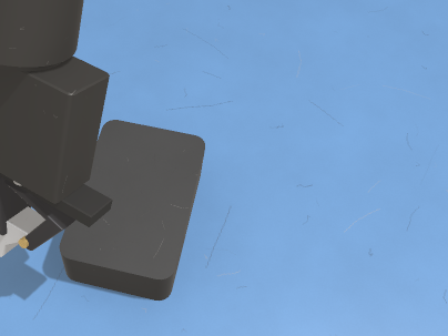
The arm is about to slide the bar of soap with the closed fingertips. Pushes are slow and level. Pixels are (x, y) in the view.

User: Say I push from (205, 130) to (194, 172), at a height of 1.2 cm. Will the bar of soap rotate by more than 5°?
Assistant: Yes.
